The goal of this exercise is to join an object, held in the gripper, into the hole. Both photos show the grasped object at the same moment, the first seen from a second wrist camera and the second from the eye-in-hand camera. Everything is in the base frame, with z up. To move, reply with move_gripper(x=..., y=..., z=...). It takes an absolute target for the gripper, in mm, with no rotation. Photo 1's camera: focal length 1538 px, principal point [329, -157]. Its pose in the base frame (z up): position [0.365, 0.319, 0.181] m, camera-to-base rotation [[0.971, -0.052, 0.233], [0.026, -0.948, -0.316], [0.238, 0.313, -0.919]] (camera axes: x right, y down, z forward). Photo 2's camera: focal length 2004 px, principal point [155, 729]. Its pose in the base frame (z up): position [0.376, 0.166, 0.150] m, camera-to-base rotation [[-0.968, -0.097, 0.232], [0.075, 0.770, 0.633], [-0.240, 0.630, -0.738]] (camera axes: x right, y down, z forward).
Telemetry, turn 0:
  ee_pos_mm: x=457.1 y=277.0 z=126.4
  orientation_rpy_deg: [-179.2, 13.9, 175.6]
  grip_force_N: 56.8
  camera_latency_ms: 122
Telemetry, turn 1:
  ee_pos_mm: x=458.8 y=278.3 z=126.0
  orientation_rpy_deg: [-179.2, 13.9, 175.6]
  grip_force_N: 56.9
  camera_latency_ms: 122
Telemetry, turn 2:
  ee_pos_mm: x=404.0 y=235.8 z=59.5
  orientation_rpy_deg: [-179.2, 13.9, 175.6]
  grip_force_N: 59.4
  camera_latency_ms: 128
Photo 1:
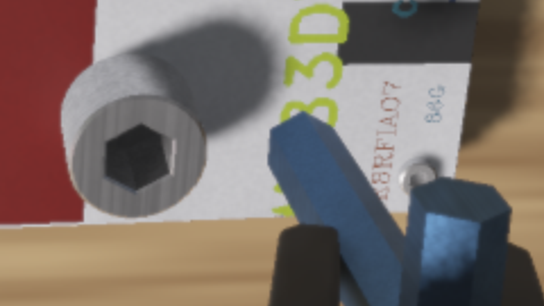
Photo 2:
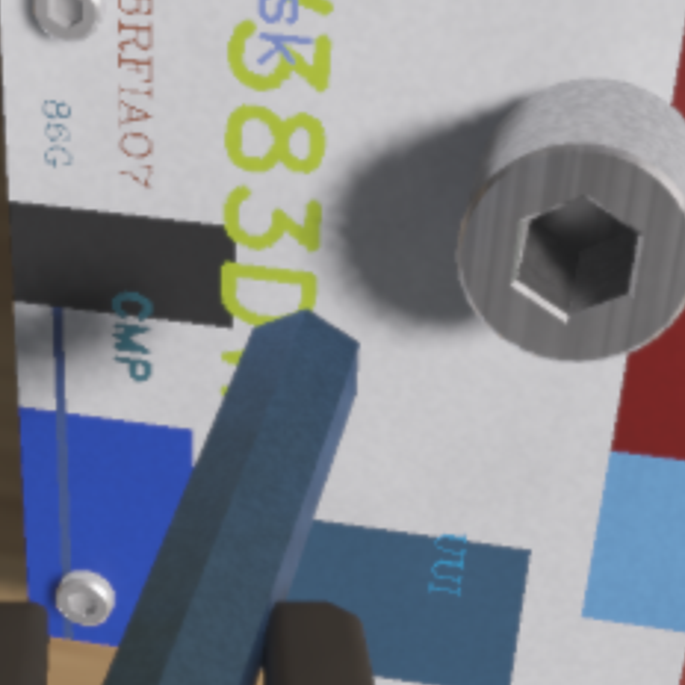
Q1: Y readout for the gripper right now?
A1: 235.8 mm
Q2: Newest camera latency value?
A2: 128 ms
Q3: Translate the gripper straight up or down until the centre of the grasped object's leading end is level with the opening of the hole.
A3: move_gripper(x=404.0, y=235.8, z=52.1)
